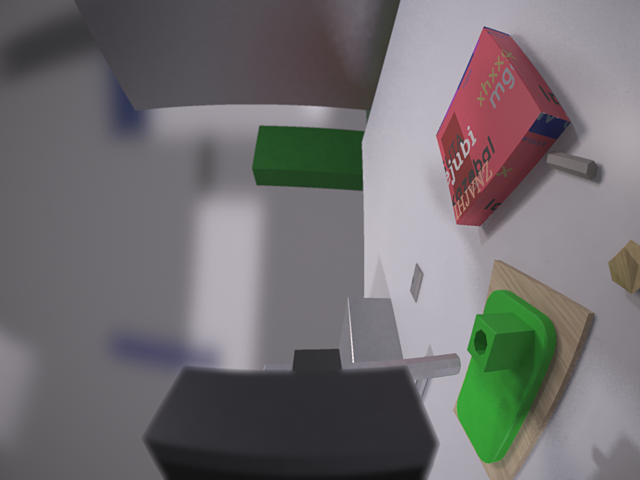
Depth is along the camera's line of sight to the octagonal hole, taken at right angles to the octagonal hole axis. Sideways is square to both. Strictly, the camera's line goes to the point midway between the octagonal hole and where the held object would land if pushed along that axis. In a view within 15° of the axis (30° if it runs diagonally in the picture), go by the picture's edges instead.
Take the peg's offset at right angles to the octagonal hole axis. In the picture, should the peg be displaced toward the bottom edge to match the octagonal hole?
No

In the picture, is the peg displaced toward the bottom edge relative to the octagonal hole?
Yes

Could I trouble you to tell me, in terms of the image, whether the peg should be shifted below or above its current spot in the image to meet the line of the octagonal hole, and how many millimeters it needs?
Above, 7.8 mm

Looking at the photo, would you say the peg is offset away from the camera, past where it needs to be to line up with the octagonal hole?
Yes

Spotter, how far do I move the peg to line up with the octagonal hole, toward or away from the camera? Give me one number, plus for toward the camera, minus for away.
+7.0 mm

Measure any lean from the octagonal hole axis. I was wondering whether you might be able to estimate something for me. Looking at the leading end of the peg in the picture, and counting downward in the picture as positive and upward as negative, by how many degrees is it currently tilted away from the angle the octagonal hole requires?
-3°
